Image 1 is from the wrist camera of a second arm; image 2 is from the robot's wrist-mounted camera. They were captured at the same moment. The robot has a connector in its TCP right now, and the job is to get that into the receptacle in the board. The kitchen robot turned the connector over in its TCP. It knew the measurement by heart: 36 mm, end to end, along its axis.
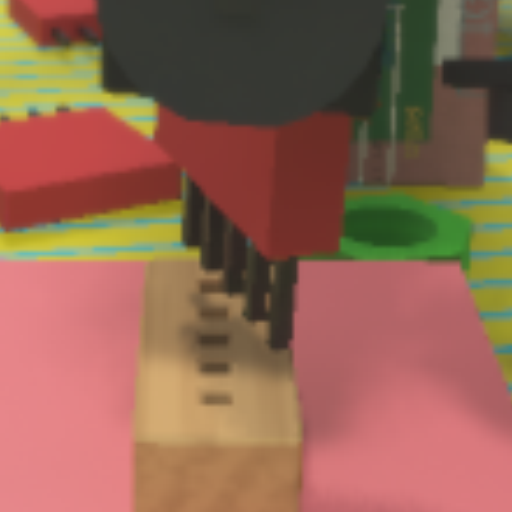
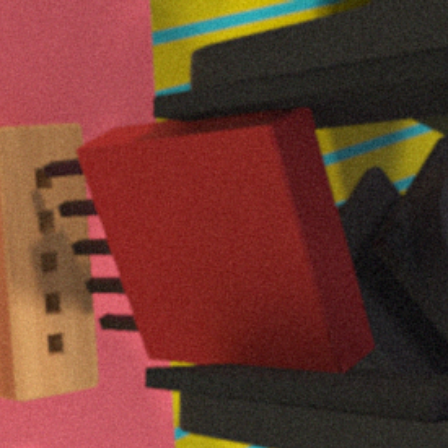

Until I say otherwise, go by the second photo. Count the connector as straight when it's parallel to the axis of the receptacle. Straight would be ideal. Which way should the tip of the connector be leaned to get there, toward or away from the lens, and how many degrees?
Away from the lens, 3°

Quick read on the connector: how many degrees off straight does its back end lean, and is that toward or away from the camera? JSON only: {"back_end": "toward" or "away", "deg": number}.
{"back_end": "away", "deg": 3}

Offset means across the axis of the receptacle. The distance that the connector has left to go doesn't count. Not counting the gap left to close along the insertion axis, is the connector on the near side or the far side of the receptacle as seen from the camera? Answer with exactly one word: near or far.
far

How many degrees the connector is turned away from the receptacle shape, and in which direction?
20° counterclockwise

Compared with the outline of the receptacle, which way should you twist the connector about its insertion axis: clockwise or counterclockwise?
Twist it clockwise.

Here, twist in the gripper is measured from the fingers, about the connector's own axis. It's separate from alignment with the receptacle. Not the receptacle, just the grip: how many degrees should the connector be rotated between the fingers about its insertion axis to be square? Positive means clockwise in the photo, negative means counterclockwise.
27°

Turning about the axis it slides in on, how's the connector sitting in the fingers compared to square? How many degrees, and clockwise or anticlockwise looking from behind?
27 degrees anticlockwise

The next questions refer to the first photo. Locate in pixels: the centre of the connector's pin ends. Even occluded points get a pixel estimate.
(232, 292)

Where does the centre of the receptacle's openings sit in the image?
(215, 337)

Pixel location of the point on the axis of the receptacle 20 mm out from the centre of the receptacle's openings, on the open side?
(217, 116)

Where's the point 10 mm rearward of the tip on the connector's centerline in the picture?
(239, 183)

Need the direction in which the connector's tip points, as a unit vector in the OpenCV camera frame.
[-0.05, 0.93, 0.37]

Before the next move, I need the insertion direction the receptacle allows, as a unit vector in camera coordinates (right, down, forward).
[0.00, 0.93, 0.37]

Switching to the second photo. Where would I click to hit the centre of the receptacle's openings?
(51, 262)

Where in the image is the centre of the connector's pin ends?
(77, 247)

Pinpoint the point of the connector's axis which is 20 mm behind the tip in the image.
(199, 245)

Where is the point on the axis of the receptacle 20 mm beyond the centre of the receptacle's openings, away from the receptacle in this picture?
(161, 262)

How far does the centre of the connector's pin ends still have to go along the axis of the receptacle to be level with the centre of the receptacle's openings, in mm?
4 mm

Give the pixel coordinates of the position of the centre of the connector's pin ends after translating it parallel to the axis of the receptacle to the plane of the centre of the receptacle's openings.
(59, 247)

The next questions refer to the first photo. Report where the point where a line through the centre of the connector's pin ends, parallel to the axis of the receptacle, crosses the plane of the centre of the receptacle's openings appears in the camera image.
(231, 329)

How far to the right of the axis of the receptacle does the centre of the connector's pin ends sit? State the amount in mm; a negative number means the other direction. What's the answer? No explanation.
+1
